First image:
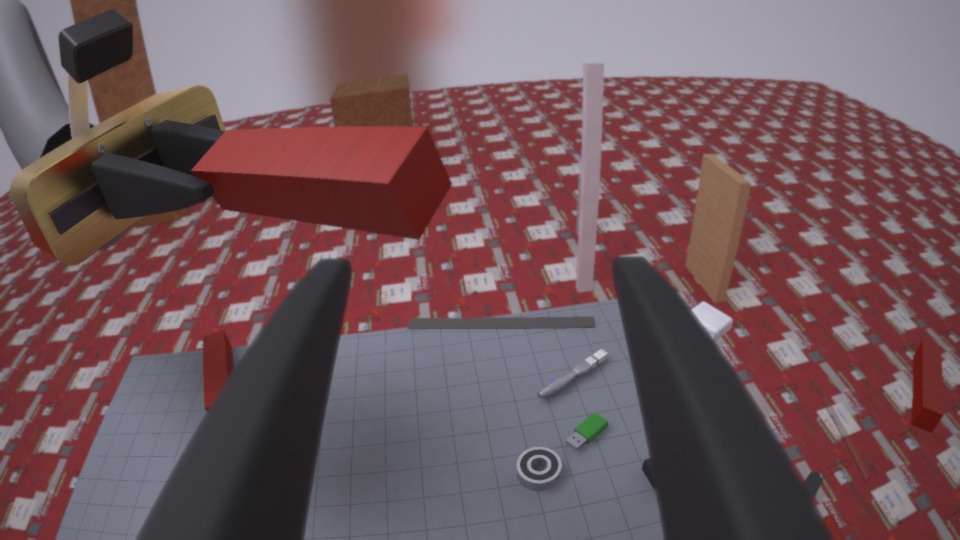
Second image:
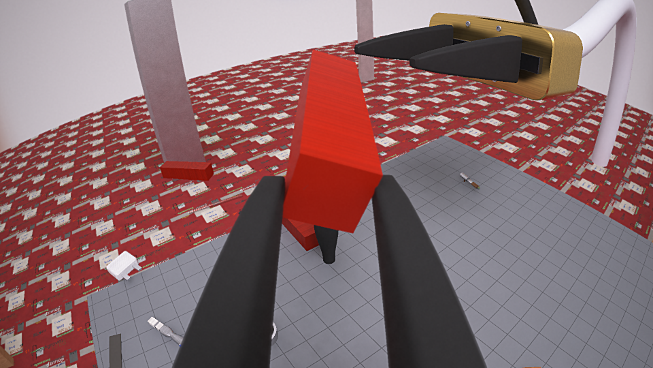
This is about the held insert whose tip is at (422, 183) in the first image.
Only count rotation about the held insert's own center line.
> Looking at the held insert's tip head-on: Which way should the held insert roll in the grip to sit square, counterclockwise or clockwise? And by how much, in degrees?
18° clockwise

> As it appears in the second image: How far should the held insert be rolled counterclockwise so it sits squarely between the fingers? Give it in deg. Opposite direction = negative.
18
